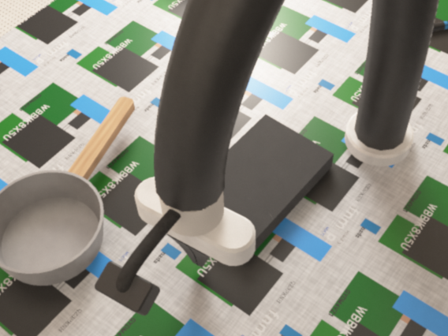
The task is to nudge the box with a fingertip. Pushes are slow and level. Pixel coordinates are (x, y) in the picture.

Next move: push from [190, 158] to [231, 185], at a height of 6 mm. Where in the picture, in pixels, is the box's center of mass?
[257, 181]

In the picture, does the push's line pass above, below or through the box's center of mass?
Below it

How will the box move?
It slides, and turns counterclockwise by about 15° (seen from above).
